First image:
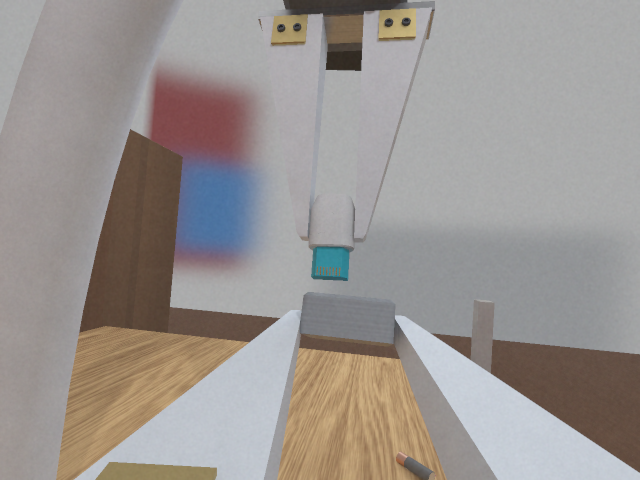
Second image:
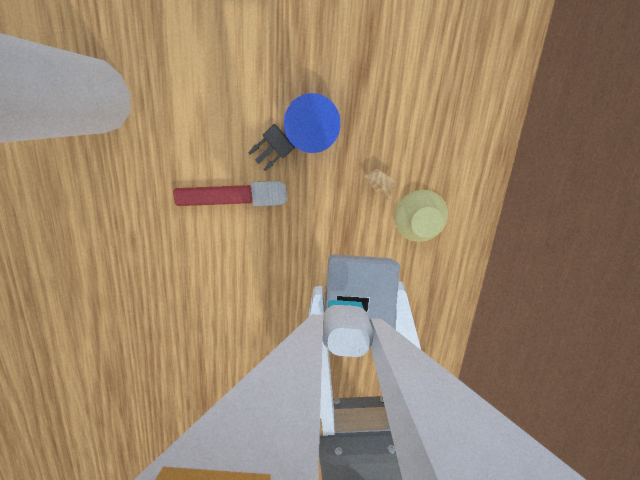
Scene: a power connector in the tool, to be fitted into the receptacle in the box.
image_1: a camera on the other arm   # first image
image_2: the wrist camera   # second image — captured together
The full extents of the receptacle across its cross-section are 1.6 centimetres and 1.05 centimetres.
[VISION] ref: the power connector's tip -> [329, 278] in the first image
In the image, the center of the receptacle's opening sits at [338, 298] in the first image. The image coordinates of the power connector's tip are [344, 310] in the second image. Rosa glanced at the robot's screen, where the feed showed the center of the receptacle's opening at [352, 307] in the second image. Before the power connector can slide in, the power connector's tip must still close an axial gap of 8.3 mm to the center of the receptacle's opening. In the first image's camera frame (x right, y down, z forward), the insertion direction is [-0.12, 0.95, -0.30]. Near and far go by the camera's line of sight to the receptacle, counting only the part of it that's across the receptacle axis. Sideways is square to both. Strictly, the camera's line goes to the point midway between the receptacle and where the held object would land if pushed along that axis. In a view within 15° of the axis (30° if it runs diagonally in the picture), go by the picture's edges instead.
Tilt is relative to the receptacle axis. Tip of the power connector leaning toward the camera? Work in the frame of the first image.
No
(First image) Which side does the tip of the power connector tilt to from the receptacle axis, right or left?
Right
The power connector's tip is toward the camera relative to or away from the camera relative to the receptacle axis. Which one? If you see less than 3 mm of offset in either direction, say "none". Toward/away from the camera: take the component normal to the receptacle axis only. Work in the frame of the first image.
none
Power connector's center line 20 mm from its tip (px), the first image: [332, 233]
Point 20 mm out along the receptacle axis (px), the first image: [343, 252]
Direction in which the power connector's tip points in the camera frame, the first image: [-0.07, 0.97, -0.25]
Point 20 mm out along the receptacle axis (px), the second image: [357, 318]
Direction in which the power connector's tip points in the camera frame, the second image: [0.01, -0.13, 0.99]
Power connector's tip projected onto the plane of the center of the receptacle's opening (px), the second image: [342, 306]
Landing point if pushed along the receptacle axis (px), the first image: [327, 297]
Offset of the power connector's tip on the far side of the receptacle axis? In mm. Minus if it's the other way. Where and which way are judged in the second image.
-2
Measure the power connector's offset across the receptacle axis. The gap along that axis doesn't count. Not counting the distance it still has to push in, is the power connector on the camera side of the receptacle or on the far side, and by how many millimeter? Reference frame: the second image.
On the camera side, 2 mm.
